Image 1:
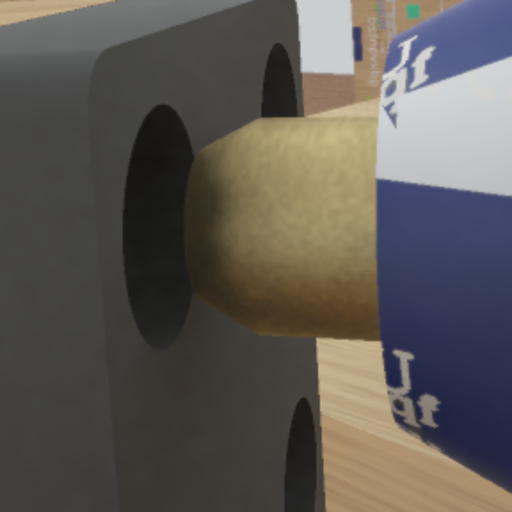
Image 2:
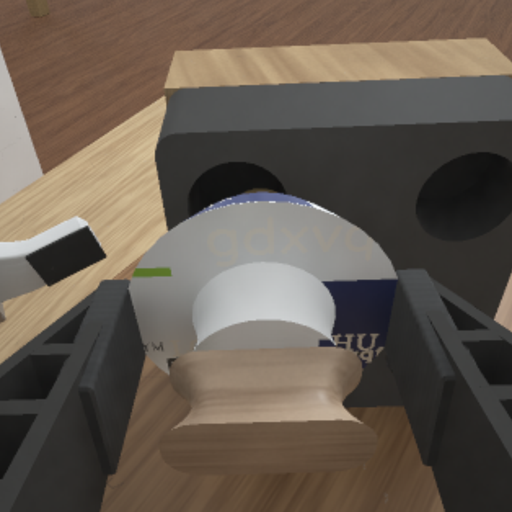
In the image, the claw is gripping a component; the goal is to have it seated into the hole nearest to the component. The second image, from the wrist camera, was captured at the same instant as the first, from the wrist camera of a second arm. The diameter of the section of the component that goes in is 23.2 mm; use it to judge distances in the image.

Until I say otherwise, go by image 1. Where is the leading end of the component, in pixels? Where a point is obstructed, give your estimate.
[206, 223]
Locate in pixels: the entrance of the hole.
[165, 225]
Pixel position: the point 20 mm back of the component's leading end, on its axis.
[392, 227]
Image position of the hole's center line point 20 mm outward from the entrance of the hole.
[355, 229]
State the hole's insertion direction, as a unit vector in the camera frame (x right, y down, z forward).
[-0.93, 0.03, 0.36]
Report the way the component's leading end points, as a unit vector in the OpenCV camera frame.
[-0.93, 0.03, 0.36]
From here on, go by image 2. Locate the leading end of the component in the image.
[260, 218]
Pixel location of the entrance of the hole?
[238, 208]
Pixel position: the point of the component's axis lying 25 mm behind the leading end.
[262, 282]
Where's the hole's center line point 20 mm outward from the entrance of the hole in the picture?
[237, 256]
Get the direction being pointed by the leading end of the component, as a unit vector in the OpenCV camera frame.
[-0.01, -0.68, 0.73]
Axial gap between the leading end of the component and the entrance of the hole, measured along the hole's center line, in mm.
2.9 mm
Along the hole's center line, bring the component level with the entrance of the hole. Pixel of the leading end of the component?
[260, 211]
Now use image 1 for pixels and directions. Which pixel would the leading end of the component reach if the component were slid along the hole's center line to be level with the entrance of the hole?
[181, 223]
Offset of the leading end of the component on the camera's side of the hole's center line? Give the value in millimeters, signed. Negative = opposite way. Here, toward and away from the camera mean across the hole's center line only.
-5.7
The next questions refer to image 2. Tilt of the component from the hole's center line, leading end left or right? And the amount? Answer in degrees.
0 degrees
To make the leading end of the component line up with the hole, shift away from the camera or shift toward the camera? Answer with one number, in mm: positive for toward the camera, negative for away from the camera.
1.1
